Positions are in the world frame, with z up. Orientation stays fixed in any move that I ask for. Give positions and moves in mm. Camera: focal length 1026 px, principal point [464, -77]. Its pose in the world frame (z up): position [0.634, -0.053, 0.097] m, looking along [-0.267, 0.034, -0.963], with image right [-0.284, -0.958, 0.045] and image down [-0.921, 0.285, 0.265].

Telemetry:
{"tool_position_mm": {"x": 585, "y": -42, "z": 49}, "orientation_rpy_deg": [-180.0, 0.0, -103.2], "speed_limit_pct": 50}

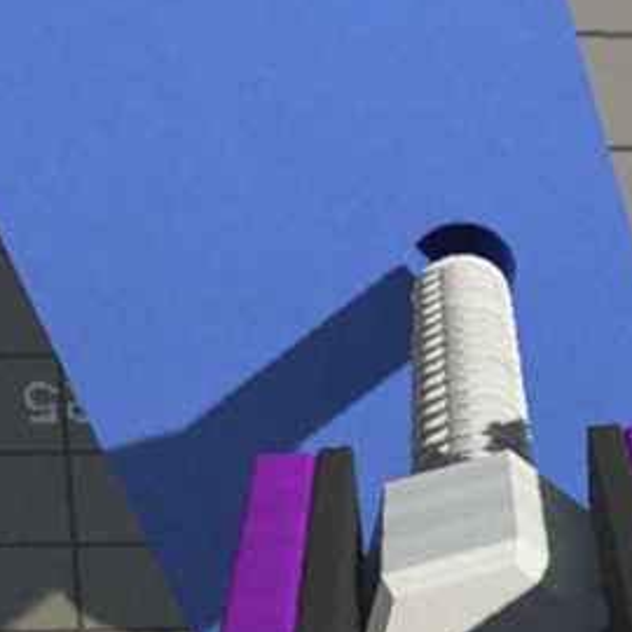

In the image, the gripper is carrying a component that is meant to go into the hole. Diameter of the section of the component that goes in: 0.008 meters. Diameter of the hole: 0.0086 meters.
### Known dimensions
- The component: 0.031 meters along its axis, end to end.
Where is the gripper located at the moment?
{"x": 585, "y": -42, "z": 49}
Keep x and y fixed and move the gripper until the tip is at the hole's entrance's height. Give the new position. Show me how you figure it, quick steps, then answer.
Now at {"x": 585, "y": -42, "z": 49}
Move by {"x": 0, "y": 0, "z": -3}
x: 585 + 0 = 585
y: -42 + 0 = -42
z: 49 - 3 = 46
Answer: {"x": 585, "y": -42, "z": 46}
